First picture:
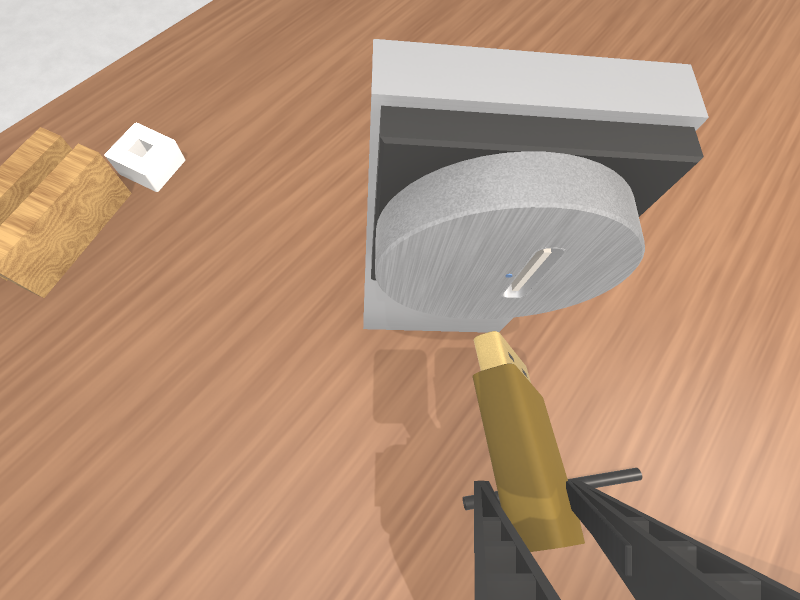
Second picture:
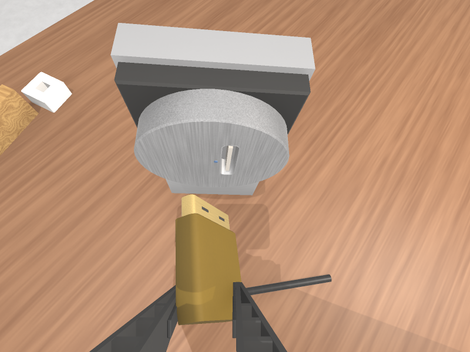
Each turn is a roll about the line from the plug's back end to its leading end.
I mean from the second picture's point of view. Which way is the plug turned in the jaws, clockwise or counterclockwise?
counterclockwise
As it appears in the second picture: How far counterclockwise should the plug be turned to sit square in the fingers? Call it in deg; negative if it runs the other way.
-27
